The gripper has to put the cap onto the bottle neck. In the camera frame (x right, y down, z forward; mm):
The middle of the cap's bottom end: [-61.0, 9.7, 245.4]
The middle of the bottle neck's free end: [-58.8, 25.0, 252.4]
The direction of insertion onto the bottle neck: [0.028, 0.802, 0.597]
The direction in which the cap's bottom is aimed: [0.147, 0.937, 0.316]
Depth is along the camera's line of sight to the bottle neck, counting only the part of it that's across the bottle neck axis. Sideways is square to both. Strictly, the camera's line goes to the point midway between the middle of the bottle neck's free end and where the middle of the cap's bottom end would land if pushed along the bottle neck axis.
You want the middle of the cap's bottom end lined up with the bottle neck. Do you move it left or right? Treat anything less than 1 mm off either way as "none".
none

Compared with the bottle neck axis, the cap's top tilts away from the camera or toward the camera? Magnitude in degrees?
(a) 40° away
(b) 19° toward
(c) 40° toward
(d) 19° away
d

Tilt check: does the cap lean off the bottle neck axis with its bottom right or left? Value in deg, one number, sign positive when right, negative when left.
1

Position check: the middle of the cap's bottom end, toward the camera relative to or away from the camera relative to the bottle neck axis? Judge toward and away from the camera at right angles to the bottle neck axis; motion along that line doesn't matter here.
Away
